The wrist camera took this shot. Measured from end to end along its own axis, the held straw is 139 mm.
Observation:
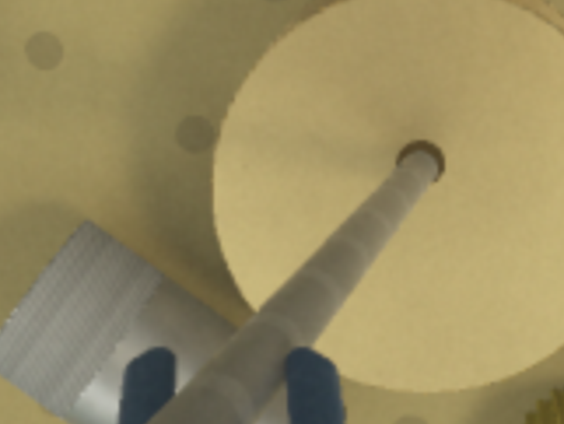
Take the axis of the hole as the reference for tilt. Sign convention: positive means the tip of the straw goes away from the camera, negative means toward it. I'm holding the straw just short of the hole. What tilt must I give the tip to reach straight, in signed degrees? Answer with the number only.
-7

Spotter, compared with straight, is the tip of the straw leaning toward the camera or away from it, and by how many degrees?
Away from the camera, 7°

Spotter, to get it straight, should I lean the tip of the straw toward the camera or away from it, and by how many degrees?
Toward the camera, 7°

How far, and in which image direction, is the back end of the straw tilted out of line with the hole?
6° to the left
